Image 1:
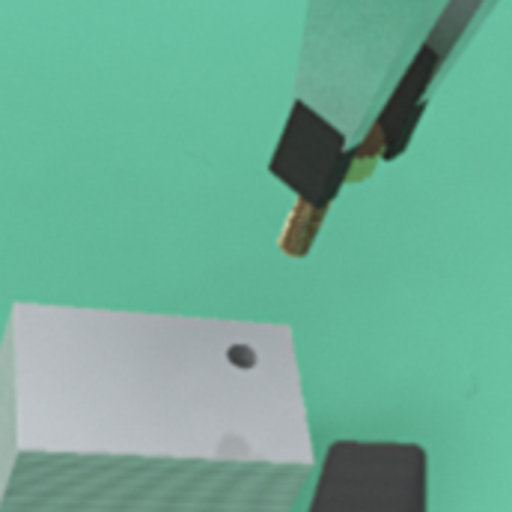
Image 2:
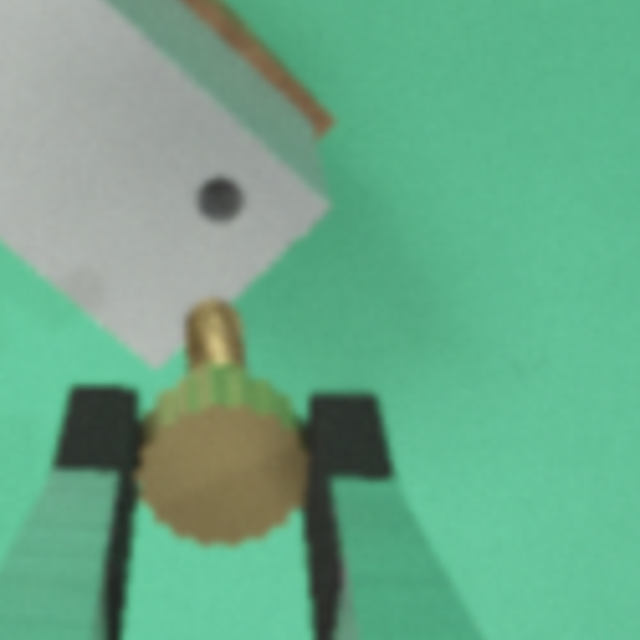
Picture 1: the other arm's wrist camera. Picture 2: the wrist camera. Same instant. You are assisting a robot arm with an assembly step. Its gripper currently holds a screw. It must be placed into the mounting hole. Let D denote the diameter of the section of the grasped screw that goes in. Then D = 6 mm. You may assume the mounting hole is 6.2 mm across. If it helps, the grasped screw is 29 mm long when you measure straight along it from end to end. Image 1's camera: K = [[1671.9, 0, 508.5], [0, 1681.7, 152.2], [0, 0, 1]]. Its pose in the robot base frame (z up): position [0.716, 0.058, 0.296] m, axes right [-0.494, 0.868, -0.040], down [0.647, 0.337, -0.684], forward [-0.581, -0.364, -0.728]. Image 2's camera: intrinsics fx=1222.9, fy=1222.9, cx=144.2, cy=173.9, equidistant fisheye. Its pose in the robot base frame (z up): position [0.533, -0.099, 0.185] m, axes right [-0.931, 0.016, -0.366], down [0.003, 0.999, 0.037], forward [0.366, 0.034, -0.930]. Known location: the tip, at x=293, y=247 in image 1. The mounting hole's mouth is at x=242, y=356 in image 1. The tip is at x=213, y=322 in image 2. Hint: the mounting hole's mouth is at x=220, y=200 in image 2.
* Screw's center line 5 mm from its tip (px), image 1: x=302, y=227
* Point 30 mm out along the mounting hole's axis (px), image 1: x=289, y=252
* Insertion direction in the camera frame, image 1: [-0.38, 0.70, 0.60]
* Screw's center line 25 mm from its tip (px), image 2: x=222, y=454
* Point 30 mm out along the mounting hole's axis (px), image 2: x=220, y=306
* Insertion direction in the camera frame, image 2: [0.06, -0.35, 0.94]
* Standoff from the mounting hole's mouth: 32 mm
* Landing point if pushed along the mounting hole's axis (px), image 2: x=214, y=205
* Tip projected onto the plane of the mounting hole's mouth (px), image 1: x=242, y=360
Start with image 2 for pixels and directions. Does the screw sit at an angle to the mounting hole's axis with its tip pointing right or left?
Left
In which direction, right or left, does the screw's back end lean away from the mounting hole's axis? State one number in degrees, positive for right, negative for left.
2
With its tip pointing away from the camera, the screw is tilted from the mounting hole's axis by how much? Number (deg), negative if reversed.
1
